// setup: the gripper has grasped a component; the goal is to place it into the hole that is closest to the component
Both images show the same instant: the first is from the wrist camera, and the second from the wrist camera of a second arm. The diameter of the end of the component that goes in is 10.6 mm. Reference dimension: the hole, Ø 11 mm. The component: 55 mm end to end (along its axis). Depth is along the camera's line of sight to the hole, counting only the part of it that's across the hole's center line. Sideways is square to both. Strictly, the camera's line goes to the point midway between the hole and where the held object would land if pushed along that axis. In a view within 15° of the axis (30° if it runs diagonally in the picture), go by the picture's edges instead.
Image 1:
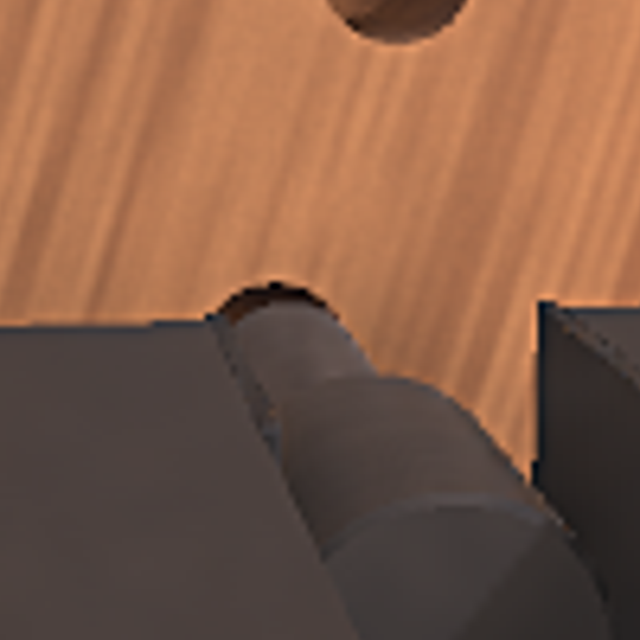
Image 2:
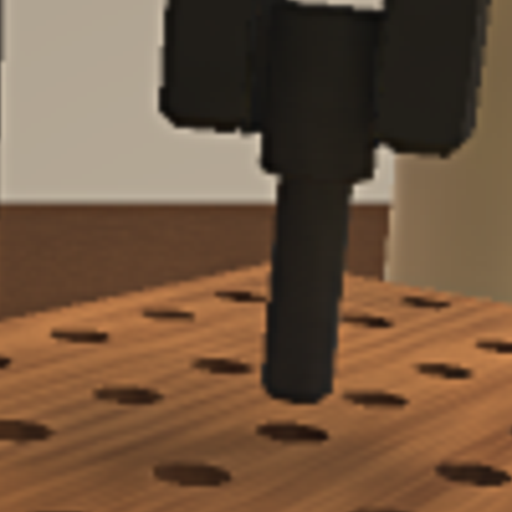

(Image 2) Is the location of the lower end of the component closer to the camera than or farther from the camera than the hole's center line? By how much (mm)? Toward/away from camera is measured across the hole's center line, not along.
0.2 mm farther

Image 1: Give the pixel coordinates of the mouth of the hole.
[273, 359]

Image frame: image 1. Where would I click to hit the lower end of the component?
[283, 374]

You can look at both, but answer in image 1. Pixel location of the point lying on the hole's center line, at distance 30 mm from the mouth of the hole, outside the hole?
[340, 479]

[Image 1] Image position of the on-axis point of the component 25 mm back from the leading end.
[341, 478]

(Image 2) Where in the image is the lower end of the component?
[295, 397]

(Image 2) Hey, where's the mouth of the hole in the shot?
[292, 432]

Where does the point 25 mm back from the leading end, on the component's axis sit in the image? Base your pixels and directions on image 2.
[311, 226]

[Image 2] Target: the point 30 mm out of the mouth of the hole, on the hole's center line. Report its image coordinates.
[311, 228]

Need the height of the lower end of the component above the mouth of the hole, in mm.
5.3

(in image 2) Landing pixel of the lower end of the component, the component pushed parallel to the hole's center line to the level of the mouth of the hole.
[292, 432]

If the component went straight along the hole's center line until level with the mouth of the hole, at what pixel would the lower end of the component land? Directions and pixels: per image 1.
[273, 356]
